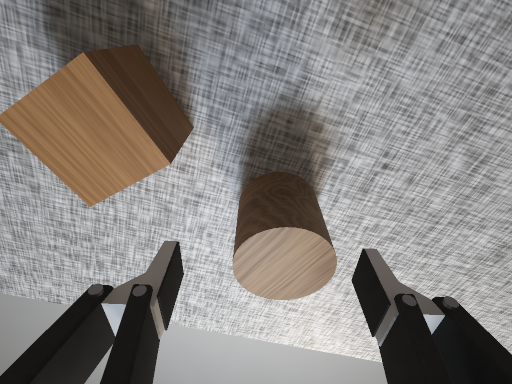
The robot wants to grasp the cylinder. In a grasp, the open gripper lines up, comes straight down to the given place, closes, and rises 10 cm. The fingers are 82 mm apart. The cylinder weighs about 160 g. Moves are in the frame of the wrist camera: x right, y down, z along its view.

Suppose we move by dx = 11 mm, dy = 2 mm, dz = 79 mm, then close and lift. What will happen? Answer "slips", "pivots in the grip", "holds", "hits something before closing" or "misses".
holds

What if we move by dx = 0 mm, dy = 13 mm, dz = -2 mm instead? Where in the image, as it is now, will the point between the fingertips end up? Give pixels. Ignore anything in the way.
(269, 291)

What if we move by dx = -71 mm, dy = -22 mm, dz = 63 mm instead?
(164, 206)

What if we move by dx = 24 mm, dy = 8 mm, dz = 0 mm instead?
(321, 279)

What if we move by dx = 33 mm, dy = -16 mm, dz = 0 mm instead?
(339, 226)

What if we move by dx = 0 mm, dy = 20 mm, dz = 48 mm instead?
(265, 272)

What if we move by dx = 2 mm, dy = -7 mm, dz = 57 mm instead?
(268, 228)

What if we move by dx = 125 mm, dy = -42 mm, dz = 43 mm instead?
(463, 177)
